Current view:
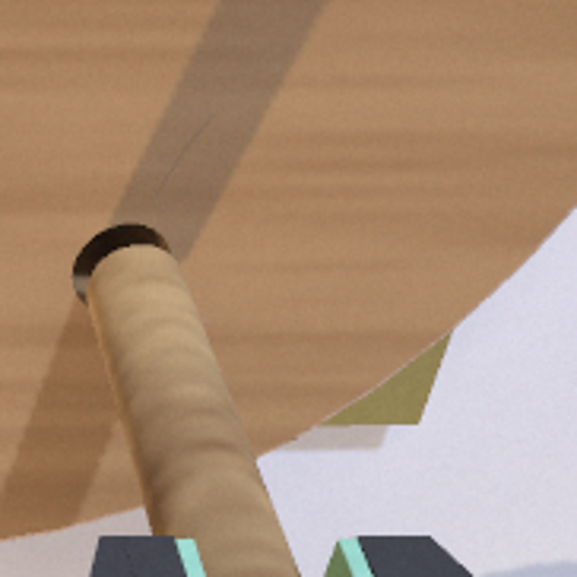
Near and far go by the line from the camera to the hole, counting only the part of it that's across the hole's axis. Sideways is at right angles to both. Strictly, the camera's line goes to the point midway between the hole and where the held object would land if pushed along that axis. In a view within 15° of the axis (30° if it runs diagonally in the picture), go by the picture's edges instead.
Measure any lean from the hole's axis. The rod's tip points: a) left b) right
b
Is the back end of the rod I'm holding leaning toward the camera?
Yes.
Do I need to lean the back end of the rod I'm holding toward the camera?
No.
